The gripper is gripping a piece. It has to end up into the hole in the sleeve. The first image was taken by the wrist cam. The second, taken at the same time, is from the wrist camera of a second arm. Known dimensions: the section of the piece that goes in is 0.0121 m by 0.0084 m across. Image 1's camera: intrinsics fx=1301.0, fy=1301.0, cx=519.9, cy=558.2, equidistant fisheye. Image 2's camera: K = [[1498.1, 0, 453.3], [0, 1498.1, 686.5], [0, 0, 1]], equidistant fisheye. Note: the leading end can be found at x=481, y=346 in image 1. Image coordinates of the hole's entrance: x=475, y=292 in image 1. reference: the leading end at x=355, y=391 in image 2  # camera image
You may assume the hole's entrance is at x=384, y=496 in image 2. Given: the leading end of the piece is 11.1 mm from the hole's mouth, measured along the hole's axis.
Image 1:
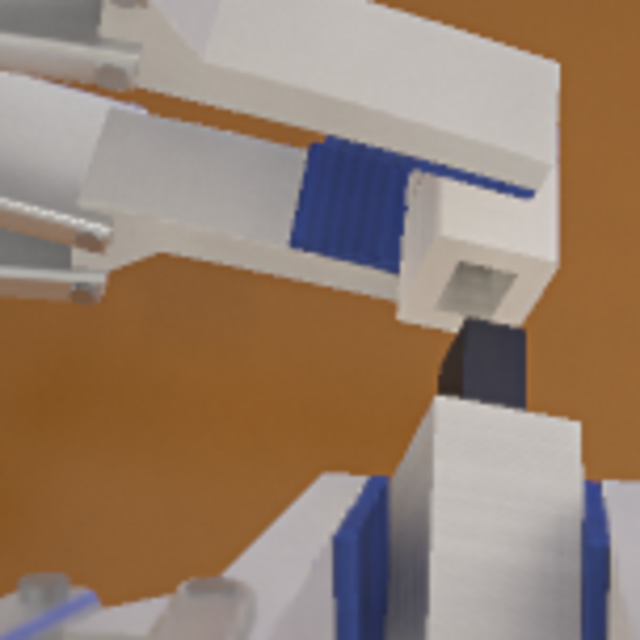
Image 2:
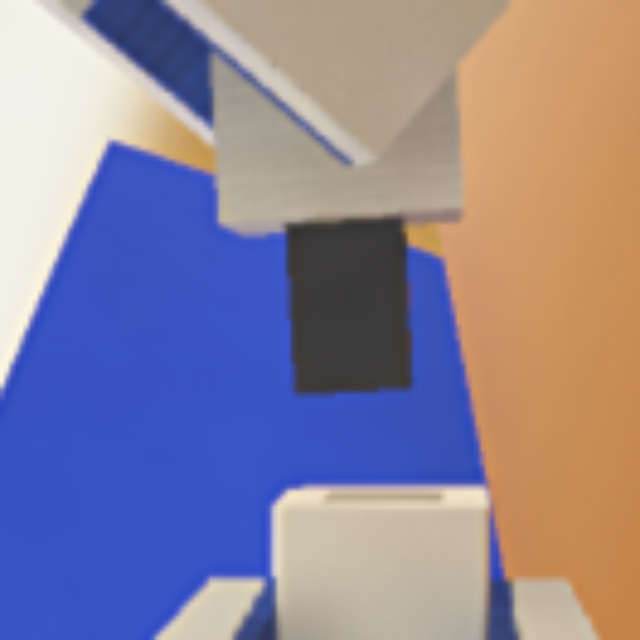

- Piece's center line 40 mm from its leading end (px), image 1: x=477, y=614
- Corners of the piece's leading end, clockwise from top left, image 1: x=466, y=316, x=523, y=328, x=495, y=374, x=441, y=363
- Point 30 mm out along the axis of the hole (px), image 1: x=467, y=477
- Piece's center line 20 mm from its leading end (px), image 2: x=345, y=200
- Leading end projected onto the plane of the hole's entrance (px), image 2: x=356, y=496
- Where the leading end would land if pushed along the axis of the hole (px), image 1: x=483, y=280
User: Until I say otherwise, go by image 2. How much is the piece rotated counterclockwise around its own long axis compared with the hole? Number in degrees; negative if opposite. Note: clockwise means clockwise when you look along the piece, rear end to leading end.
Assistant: 1
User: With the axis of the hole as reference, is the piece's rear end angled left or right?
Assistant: Left
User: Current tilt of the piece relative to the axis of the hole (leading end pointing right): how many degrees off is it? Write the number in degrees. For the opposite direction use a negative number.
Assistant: 3
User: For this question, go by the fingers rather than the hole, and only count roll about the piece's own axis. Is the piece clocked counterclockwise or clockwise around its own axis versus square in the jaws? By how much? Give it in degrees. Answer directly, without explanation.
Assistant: Clockwise, 19°
